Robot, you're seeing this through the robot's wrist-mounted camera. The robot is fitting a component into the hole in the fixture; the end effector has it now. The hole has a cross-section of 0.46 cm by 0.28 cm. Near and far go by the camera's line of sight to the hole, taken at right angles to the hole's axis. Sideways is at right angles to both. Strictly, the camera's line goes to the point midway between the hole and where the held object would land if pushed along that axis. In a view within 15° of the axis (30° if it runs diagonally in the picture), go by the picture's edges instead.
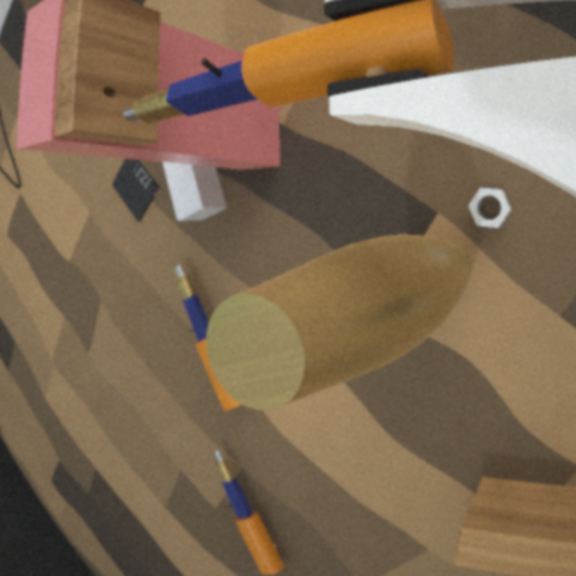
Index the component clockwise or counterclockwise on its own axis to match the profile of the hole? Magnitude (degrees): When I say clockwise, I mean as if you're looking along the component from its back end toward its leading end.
Hard to tell from this view: somewhere between 3 degrees counterclockwise and 32 degrees counterclockwise. A closer look or another angle would help.
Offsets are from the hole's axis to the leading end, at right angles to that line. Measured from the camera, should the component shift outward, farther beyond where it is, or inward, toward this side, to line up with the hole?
Outward
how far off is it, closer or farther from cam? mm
closer, 10.7 mm
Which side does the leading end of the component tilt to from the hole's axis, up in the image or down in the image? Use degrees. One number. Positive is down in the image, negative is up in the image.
3
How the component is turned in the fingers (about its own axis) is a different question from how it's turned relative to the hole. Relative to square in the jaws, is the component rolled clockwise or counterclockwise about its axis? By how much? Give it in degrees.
Hard to tell from this view: somewhere between 37 degrees clockwise and 8 degrees clockwise. A closer look or another angle would help.
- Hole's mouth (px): (109, 92)
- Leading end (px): (129, 116)
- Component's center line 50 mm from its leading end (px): (320, 62)
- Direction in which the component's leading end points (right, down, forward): [-0.85, 0.08, 0.53]
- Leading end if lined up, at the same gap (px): (154, 78)
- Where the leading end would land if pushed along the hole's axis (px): (86, 127)
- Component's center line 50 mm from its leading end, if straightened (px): (320, 75)
